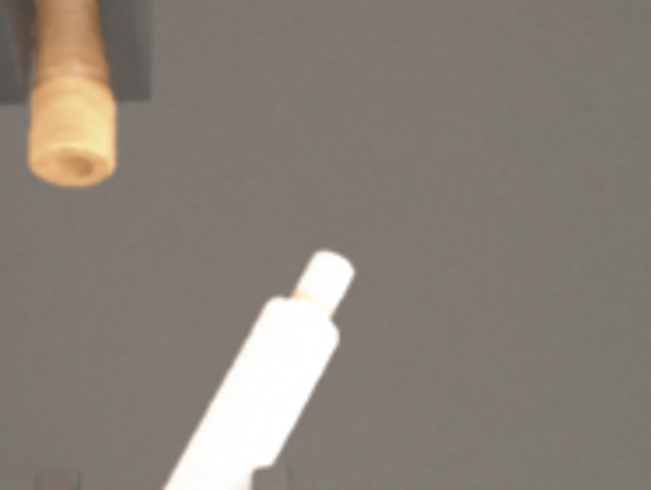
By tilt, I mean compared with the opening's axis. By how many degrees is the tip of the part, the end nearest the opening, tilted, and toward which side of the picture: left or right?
28° to the right
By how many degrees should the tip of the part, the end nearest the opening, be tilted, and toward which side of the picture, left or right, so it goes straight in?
28° to the left
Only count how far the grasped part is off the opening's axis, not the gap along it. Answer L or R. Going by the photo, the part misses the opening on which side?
R
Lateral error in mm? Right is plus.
31.5 mm
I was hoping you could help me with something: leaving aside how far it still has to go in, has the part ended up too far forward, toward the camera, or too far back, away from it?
back
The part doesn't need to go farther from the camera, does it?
No, it doesn't.
